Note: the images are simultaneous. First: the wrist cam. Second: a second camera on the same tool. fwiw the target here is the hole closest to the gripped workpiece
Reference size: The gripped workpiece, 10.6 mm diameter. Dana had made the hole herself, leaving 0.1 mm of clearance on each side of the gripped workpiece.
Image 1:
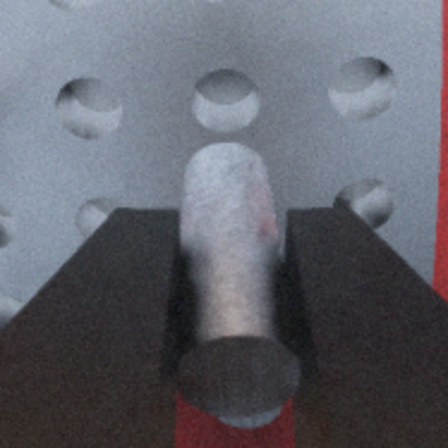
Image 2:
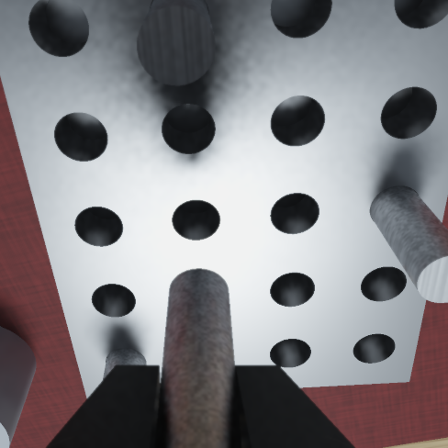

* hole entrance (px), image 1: x=225, y=101
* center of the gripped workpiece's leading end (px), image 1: x=225, y=179
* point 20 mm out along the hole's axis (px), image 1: x=226, y=158
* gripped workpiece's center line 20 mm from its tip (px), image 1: x=231, y=274
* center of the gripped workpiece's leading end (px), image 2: x=198, y=292
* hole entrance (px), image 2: x=196, y=220
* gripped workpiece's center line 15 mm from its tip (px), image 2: x=198, y=361
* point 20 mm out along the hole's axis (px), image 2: x=197, y=280
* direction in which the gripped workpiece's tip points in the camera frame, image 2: [0.02, -0.45, 0.89]
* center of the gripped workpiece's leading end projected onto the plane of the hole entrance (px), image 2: x=196, y=217
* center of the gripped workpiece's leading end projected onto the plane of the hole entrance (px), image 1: x=224, y=106
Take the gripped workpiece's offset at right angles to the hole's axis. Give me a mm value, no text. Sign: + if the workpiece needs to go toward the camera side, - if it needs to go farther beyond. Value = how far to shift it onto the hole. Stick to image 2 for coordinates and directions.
-0.9
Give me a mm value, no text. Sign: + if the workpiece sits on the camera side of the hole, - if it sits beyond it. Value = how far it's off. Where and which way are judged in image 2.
0.9
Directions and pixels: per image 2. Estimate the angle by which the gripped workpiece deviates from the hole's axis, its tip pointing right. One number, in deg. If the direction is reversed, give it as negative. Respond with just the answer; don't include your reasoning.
1
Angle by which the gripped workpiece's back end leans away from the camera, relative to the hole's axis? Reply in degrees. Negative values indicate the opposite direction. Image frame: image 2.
-1
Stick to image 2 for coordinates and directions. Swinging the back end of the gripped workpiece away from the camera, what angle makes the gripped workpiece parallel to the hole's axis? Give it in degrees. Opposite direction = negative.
1
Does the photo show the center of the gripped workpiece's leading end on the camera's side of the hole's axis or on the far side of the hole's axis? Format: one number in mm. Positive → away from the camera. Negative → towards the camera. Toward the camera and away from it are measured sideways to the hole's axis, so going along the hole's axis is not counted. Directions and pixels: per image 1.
0.9
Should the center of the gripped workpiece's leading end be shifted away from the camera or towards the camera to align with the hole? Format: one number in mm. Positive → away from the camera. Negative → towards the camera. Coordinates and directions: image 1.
-0.9
